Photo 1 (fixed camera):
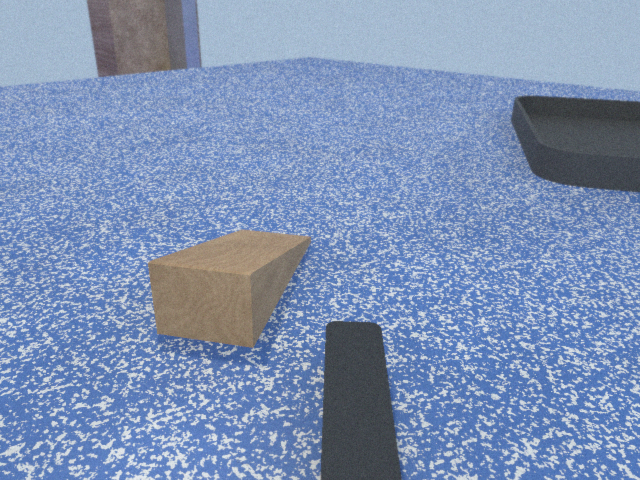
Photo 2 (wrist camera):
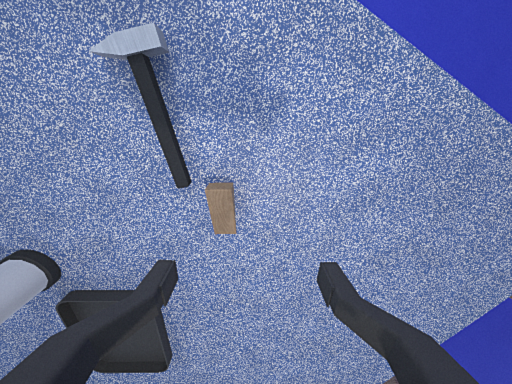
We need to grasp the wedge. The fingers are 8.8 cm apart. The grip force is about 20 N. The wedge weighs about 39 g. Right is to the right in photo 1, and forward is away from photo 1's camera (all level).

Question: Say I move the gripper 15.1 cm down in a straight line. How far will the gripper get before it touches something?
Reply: All the way
